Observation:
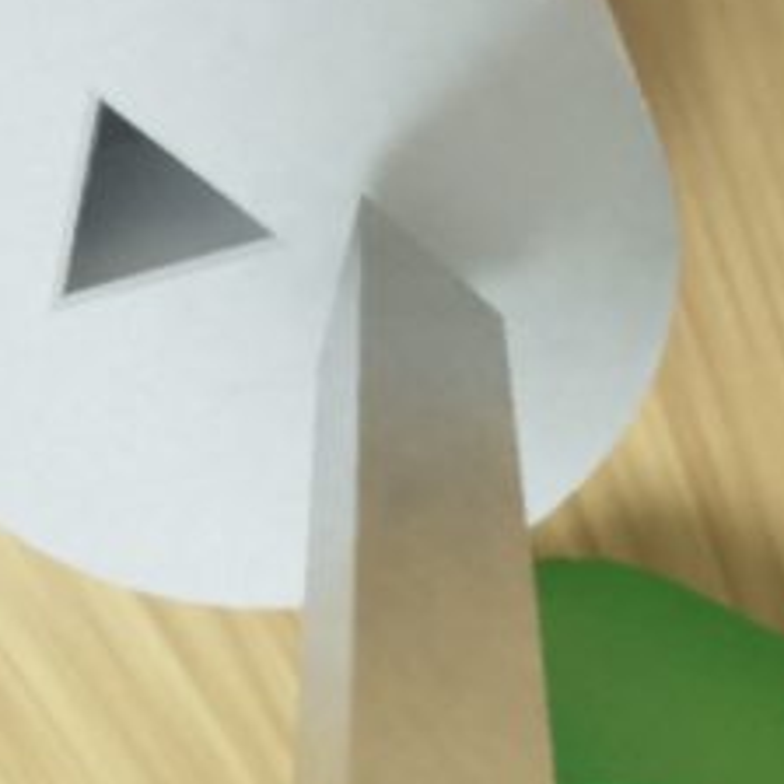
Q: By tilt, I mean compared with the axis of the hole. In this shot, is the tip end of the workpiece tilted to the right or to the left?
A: It's tilted to the right.
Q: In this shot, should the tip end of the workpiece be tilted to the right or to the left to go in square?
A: It should be tilted to the left.
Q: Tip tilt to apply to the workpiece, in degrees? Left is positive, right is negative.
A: +2°
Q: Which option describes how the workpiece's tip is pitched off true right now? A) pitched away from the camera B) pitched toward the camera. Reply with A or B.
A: A
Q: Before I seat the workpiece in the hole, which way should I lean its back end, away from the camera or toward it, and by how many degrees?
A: Away from the camera, by 3 degrees.
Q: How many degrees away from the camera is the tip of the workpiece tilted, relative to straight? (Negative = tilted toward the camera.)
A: 3°
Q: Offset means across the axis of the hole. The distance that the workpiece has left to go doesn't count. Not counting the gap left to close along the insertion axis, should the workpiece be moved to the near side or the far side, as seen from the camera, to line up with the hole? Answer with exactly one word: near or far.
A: near
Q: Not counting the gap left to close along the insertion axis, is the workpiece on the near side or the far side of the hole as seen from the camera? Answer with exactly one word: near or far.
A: far
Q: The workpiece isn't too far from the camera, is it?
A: Yes, it is.
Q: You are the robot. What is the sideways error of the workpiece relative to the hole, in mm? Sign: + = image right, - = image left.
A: +19.1 mm
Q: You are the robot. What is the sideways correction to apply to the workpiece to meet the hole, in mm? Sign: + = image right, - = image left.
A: -19.1 mm
